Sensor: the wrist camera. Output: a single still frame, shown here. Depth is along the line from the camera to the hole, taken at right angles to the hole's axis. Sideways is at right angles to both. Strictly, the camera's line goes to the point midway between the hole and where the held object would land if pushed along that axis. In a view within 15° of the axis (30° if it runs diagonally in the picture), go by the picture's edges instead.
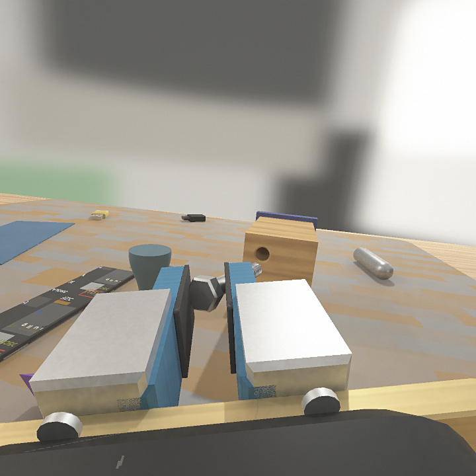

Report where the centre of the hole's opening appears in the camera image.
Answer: (262, 254)
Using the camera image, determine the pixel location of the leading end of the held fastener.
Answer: (255, 269)
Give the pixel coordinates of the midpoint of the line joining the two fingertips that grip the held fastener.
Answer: (208, 290)
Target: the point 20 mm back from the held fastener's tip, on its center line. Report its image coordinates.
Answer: (234, 279)
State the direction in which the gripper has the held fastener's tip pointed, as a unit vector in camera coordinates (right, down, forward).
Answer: [0.44, -0.07, 0.90]
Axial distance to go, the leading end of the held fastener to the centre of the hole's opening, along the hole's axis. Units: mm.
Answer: 21.3 mm
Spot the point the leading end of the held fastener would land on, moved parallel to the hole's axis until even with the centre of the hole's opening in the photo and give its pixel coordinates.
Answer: (262, 255)
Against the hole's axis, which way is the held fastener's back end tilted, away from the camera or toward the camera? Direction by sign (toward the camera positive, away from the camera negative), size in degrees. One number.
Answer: 2
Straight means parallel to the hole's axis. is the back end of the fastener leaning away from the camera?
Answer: no
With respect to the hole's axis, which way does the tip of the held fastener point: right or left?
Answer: right
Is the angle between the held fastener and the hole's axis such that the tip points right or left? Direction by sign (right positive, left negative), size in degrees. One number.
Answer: 16
